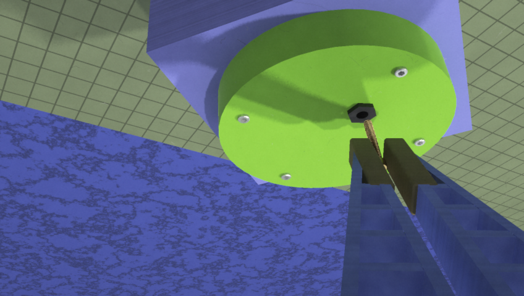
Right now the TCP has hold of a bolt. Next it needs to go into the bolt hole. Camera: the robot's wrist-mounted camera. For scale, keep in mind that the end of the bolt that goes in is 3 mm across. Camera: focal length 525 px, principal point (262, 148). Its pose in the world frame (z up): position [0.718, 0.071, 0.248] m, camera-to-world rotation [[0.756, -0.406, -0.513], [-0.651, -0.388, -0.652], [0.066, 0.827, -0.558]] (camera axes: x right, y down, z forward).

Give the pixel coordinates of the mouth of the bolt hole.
(362, 115)
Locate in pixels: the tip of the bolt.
(367, 122)
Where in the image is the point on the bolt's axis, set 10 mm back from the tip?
(373, 142)
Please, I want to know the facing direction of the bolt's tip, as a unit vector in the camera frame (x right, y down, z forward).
[-0.04, -0.69, 0.72]
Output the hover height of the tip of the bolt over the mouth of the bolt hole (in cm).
0.16 cm
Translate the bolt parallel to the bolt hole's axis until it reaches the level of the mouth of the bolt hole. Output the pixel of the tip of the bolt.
(366, 119)
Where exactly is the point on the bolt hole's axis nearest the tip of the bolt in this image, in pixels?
(363, 118)
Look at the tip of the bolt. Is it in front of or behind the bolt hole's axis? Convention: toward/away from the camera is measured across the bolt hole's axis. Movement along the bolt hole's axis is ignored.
behind
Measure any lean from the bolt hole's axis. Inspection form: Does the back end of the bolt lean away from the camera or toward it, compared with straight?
The back end leans 12° toward the camera.
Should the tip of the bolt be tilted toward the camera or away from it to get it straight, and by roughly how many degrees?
Toward the camera, 12°
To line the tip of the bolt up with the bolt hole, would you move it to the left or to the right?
left
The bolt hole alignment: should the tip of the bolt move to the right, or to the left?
left
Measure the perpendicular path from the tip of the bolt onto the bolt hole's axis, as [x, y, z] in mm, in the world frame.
[0.1, 3.1, 0.0]
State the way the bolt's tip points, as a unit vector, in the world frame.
[-0.12, -0.18, -0.98]
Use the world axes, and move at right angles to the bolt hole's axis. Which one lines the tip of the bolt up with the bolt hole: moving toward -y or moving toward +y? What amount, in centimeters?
+y, 0.31 cm
